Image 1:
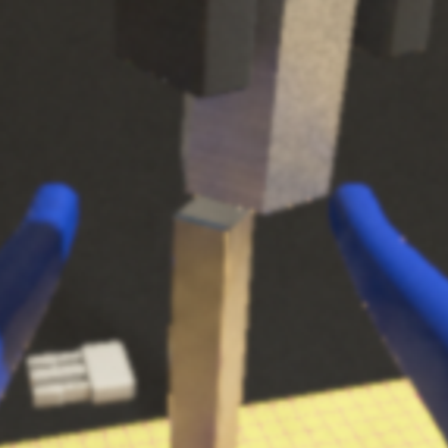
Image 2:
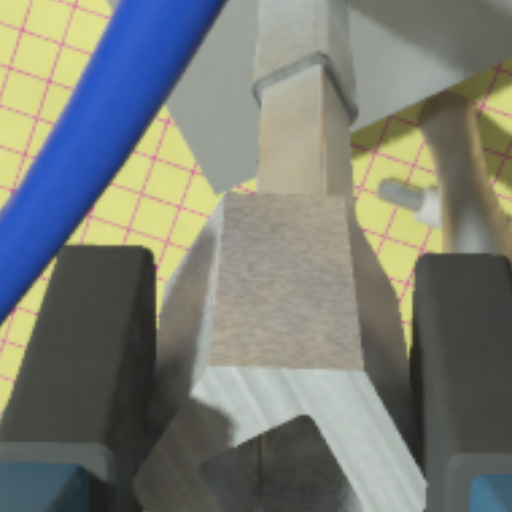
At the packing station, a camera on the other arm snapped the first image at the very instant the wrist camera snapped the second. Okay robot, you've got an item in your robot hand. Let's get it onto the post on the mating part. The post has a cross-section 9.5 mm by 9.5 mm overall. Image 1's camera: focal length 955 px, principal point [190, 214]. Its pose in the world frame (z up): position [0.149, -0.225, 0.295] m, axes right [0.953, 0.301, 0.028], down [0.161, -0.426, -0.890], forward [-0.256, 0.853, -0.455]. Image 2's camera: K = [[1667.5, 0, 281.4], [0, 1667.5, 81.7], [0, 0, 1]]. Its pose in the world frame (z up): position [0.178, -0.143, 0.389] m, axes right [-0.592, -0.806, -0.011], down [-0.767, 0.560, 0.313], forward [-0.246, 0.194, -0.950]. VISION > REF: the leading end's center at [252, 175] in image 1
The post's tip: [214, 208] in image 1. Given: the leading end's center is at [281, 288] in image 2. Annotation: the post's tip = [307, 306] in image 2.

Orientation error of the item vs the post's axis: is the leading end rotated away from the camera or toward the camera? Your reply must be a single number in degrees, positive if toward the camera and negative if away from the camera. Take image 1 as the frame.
-3
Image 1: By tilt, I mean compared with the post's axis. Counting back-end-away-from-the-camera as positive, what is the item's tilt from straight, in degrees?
-3 degrees
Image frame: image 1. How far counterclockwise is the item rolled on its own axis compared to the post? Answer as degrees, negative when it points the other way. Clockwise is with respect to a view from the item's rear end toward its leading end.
1
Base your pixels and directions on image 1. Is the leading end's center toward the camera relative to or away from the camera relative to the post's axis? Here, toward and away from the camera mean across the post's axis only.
Toward
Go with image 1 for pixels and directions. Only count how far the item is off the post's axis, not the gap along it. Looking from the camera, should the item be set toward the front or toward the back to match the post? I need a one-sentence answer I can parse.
It should be set toward the back.
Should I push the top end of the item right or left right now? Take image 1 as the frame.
Left
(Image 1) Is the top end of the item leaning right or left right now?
Right
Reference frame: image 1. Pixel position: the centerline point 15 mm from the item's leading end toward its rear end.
[261, 81]
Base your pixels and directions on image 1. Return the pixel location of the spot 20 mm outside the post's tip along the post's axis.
[219, 85]
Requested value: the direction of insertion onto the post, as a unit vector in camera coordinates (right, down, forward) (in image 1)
[-0.03, 0.89, 0.45]
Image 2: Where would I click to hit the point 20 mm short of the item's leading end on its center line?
[281, 372]
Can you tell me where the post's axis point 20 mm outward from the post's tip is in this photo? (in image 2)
[308, 399]
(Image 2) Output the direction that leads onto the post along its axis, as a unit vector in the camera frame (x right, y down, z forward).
[0.01, -0.31, 0.95]
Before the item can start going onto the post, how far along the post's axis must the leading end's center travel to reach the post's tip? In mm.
7.0 mm
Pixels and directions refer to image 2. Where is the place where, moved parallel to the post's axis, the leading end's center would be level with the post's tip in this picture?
[281, 259]
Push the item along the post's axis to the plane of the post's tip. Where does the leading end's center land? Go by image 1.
[249, 217]
